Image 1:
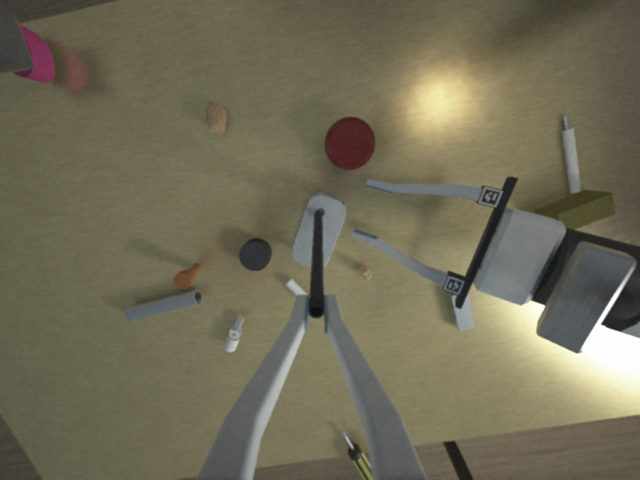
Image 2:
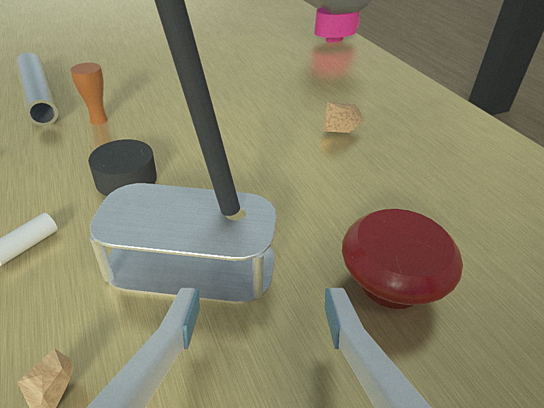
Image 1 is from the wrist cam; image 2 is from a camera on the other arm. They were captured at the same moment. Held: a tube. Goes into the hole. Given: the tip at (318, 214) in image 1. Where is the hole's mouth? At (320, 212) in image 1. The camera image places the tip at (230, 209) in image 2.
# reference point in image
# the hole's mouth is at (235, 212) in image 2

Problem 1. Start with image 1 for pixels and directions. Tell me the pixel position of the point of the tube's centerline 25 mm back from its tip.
(318, 223)

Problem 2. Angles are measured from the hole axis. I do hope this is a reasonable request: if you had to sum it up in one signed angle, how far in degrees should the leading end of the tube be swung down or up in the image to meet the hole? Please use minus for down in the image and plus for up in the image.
-10°

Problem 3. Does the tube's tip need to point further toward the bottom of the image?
Yes

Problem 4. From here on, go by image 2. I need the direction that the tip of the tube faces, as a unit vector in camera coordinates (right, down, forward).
[0.15, 0.73, 0.67]

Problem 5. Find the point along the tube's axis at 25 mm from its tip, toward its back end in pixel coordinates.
(218, 167)

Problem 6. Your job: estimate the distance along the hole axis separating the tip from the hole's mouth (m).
0.0010

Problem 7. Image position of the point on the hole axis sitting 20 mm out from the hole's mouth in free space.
(234, 179)

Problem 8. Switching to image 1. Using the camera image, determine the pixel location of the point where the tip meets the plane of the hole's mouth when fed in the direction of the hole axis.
(318, 214)

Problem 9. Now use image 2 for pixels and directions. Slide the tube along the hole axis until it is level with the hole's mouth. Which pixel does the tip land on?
(230, 210)

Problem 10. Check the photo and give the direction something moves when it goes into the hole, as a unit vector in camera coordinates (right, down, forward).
[-0.03, 0.76, 0.65]

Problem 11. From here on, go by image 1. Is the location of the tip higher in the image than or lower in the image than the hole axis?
Lower

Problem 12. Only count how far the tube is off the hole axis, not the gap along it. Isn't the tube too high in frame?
No

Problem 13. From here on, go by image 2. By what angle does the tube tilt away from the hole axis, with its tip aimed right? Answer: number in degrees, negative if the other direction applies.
10

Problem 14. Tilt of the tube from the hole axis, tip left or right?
Right

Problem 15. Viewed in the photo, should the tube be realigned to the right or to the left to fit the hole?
Right

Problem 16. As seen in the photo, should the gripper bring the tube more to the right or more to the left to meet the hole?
It should bring it more to the right.
